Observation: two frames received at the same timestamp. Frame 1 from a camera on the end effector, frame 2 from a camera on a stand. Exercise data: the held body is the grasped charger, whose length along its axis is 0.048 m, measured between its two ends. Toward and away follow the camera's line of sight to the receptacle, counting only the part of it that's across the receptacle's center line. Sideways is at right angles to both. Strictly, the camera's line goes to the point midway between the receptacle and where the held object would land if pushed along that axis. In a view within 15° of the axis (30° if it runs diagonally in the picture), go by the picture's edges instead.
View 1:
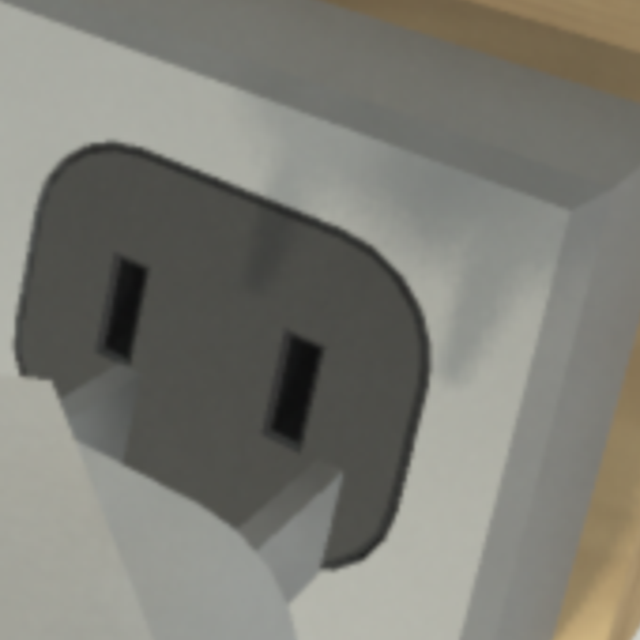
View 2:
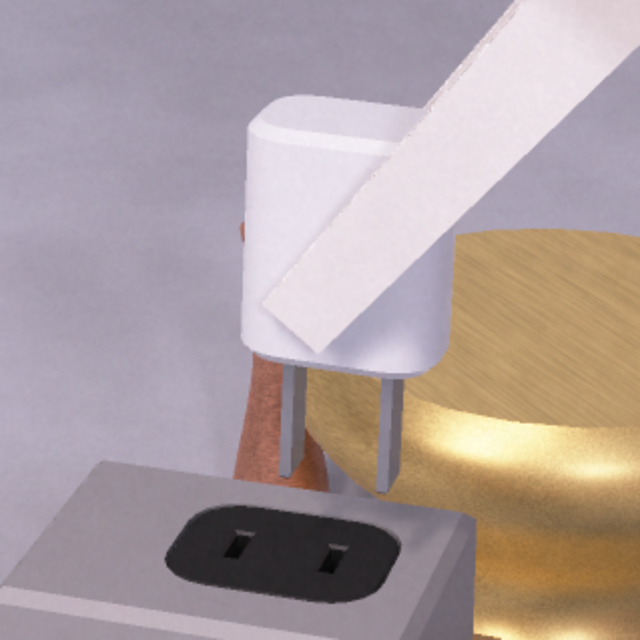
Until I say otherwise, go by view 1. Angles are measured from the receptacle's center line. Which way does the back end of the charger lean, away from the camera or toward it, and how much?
Toward the camera, 2 degrees.
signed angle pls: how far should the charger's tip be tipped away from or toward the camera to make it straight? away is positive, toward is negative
-2°
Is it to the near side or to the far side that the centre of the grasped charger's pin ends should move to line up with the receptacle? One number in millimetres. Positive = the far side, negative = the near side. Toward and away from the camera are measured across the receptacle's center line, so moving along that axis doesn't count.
4
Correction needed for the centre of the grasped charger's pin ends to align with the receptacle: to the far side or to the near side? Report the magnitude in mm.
4 mm to the far side
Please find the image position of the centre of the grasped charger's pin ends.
(218, 462)
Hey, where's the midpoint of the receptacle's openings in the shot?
(204, 349)
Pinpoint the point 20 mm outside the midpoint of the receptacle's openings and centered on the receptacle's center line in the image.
(36, 459)
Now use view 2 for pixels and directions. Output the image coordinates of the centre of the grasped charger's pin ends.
(339, 477)
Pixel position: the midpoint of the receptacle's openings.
(283, 551)
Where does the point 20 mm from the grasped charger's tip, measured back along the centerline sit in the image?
(345, 331)
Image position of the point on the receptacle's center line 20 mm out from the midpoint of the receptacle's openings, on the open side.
(285, 410)
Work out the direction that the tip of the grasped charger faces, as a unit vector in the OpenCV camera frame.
[-0.03, 0.96, 0.29]
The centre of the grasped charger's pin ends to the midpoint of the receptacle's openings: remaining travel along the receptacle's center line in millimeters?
12 mm
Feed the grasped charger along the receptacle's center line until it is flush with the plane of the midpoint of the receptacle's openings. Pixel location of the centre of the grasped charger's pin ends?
(337, 559)
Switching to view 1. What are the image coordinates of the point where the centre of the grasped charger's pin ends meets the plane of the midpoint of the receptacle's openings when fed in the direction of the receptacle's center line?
(304, 395)
